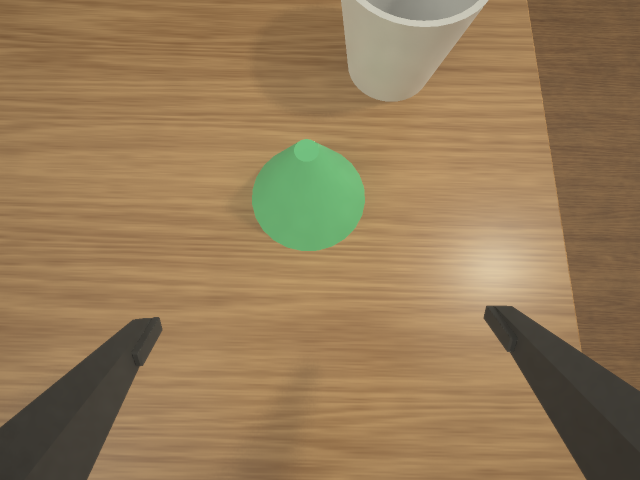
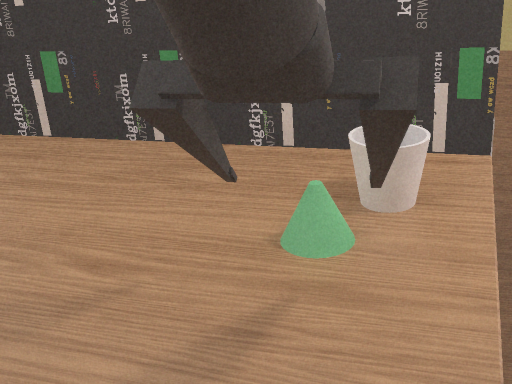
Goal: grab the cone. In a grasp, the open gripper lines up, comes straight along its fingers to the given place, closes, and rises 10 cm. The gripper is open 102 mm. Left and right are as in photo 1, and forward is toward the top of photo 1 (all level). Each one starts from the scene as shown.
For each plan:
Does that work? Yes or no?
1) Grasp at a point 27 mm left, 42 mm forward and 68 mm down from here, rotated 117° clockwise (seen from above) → No
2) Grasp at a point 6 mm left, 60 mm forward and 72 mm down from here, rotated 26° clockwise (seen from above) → No
